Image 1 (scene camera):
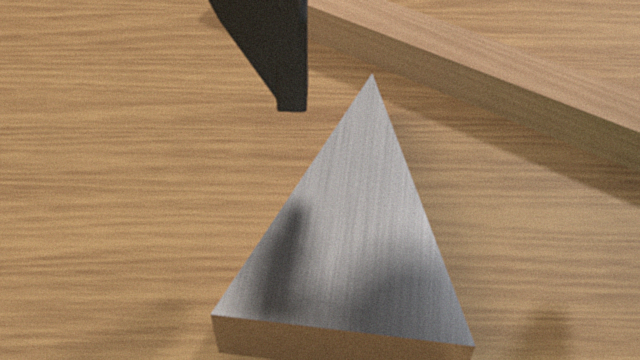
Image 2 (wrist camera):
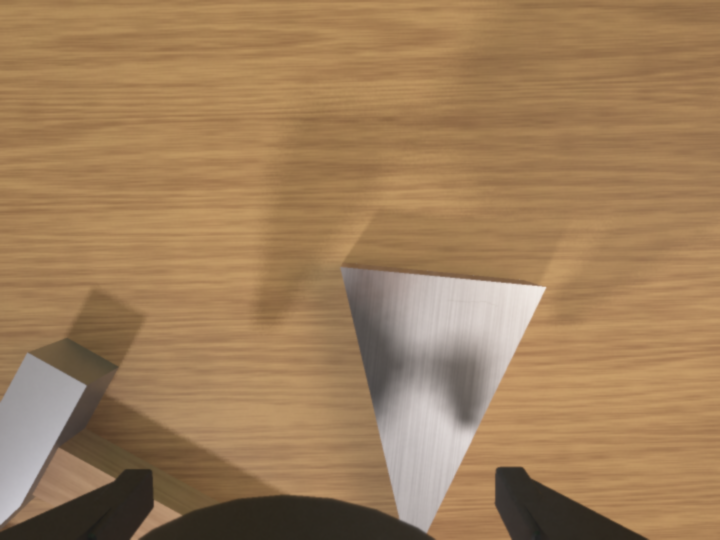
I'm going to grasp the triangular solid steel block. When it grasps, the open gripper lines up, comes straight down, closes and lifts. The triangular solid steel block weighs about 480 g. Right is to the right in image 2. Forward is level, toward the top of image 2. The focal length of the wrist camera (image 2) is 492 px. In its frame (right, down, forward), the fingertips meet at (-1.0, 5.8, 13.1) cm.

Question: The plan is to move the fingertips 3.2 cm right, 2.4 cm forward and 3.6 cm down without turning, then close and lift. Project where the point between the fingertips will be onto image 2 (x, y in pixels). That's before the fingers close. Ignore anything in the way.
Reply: (426, 363)

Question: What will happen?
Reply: It's held firmly, and lifts cleanly.

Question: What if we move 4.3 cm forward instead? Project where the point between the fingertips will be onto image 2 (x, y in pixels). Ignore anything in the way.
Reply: (323, 330)

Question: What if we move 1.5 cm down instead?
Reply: (327, 461)

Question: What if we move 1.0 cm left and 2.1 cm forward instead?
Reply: (286, 410)
